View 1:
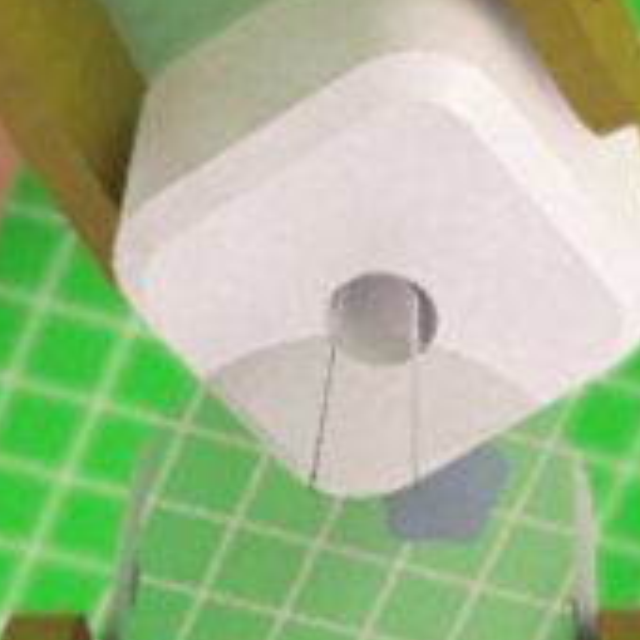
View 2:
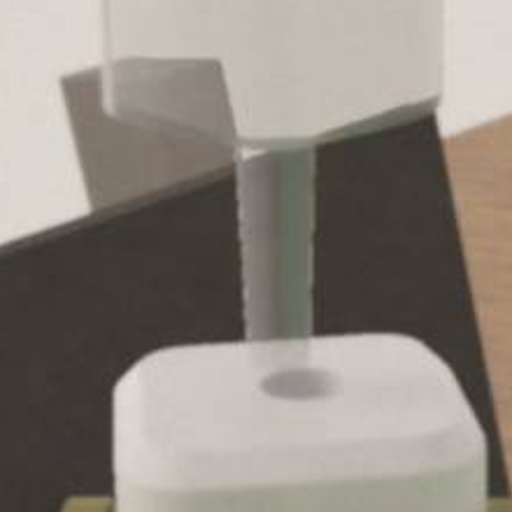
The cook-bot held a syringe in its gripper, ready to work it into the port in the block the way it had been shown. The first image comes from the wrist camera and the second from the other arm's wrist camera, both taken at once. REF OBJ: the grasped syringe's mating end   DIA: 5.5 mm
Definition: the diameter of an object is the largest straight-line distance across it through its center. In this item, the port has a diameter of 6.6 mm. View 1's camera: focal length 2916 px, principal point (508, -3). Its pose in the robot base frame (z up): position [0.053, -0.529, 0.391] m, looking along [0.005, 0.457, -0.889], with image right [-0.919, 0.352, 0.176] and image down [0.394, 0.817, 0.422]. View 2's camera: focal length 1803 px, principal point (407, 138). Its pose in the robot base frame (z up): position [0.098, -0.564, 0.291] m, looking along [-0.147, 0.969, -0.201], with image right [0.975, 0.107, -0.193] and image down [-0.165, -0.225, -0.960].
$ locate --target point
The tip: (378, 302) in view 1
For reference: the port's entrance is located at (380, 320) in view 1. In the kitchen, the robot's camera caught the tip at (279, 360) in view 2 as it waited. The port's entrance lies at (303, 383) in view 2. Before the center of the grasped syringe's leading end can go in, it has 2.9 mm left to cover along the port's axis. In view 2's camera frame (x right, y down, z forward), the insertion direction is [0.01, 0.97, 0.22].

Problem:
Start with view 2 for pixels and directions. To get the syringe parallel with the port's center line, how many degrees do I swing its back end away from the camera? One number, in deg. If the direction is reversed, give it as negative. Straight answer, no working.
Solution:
+0.3

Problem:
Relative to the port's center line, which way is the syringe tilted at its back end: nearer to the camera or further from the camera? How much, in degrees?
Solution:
nearer, 0.3 degrees

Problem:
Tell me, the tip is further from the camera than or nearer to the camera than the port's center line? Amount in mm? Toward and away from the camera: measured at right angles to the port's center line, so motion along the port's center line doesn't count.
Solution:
nearer, 3 mm

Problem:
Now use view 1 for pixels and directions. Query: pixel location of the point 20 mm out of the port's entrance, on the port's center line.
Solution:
(368, 547)

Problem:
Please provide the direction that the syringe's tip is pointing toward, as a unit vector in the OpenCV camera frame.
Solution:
[0.01, -0.49, 0.87]

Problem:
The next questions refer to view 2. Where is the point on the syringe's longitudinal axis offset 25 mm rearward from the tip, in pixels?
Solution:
(272, 16)

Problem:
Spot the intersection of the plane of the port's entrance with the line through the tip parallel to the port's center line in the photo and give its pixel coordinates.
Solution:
(280, 398)

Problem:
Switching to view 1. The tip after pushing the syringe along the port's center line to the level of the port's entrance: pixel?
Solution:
(380, 272)

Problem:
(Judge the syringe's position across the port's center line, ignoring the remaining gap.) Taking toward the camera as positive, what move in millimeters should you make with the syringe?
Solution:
-3 mm

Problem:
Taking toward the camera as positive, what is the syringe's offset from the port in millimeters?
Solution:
3 mm
